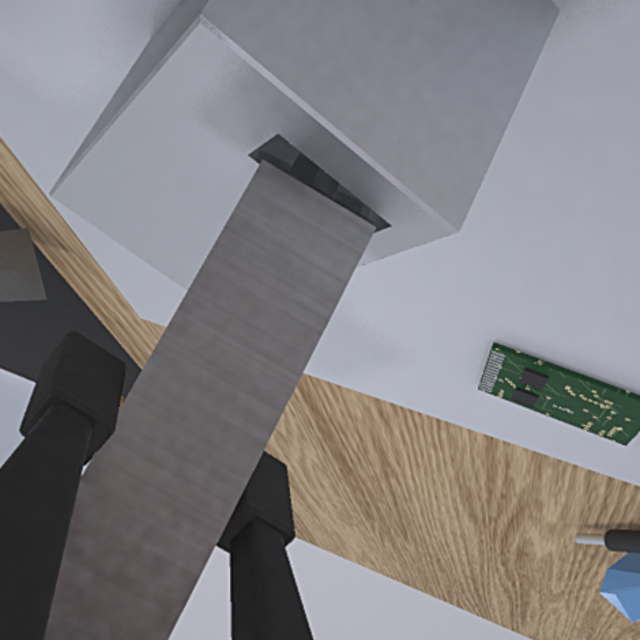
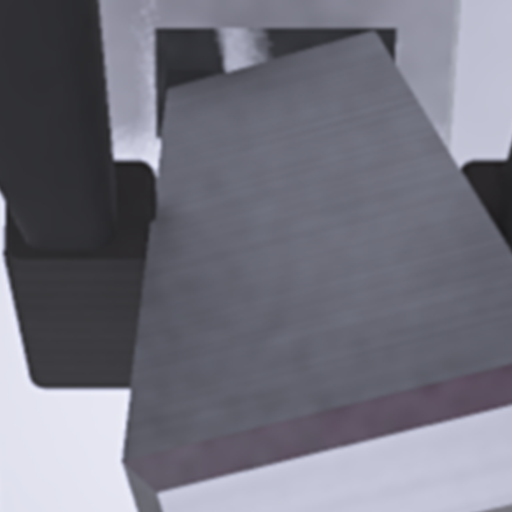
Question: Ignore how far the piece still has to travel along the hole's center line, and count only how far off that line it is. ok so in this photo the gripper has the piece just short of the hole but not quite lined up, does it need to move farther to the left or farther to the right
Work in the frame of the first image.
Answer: farther to the left
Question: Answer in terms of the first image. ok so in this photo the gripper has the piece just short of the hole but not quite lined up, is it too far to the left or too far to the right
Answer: too far to the right
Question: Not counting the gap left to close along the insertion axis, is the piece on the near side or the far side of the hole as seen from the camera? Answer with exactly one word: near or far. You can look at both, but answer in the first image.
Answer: far
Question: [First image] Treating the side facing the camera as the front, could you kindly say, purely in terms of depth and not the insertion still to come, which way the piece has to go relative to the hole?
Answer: Toward the front
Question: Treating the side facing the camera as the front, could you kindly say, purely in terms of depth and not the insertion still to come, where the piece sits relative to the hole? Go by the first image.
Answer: Behind it
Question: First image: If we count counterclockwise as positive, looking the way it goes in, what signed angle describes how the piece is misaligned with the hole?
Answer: 15°
